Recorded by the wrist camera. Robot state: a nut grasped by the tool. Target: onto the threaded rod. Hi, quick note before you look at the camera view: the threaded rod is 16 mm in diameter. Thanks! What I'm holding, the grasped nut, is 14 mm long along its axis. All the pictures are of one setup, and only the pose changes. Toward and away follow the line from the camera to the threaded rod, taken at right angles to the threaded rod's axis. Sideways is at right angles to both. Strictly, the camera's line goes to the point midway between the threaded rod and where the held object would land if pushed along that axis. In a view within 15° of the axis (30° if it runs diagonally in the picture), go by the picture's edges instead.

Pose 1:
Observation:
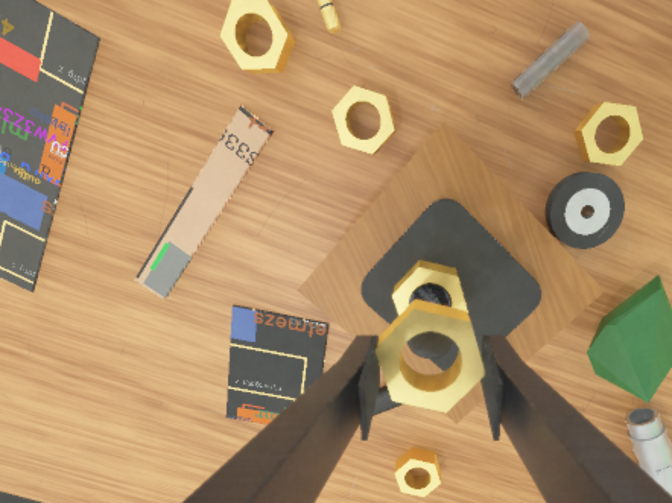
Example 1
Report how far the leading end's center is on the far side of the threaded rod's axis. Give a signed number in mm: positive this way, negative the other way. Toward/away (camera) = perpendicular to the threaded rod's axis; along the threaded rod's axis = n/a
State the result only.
-1.6
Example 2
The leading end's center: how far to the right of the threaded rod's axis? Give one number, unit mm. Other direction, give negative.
0.0
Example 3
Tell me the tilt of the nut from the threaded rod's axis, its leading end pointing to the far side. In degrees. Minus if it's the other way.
6

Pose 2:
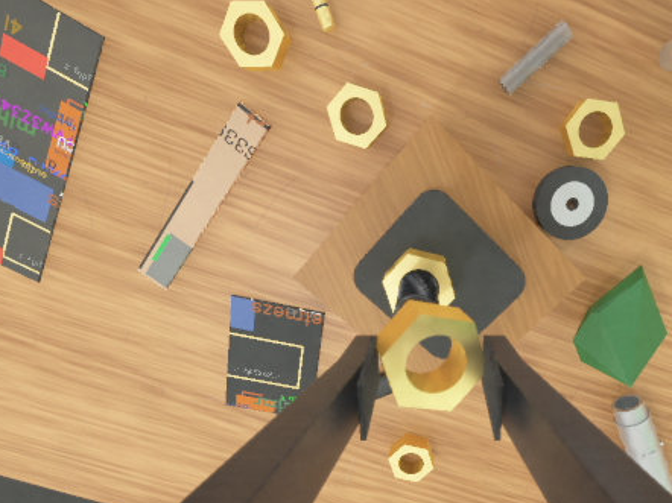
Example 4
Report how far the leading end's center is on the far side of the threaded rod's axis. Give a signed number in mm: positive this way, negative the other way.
0.2
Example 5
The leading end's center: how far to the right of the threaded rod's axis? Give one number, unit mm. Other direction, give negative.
2.7
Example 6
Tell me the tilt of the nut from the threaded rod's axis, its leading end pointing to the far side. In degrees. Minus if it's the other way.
1

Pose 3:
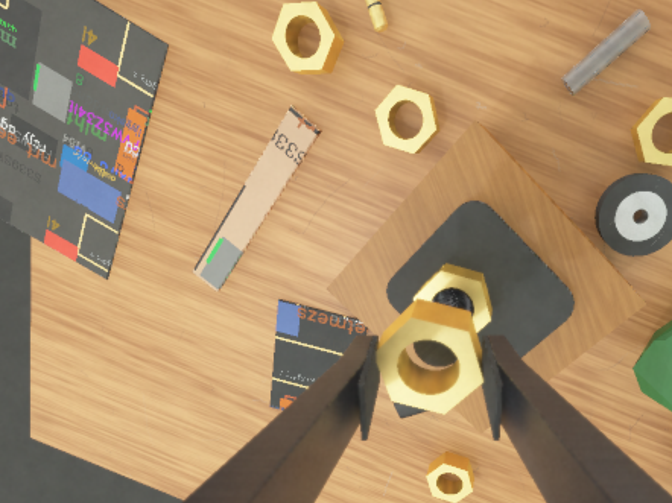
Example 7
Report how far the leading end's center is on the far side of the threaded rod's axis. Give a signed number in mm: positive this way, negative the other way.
-2.7
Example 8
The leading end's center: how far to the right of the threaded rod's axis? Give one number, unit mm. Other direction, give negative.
-1.1
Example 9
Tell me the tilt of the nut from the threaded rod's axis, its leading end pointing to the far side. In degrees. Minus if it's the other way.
-3

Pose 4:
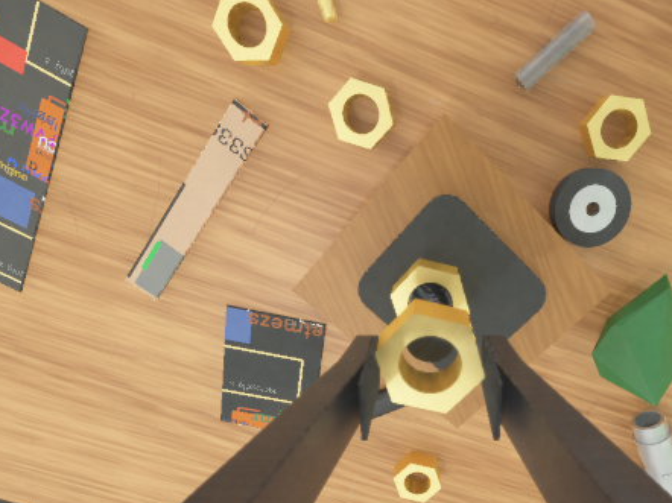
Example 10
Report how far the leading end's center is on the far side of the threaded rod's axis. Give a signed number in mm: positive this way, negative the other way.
0.0
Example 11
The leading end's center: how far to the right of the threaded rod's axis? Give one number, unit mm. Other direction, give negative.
0.0
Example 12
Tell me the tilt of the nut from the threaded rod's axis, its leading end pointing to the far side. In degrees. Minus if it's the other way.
0

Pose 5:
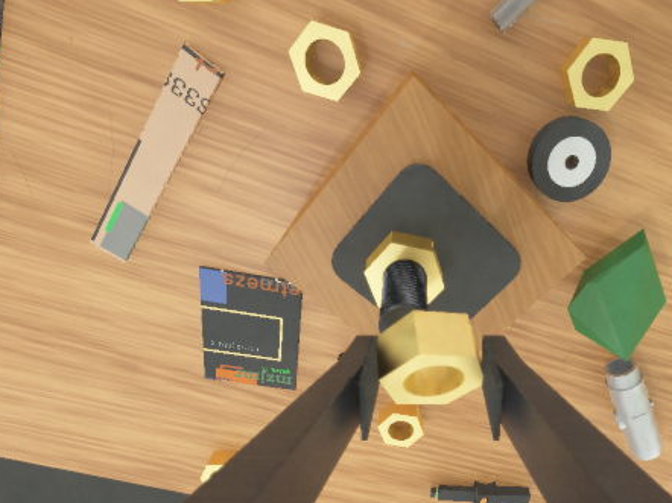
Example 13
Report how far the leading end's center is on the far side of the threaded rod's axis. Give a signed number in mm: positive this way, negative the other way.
-2.3
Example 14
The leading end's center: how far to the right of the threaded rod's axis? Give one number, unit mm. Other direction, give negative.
6.7
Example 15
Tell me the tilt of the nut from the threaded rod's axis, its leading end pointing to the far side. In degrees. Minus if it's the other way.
-25
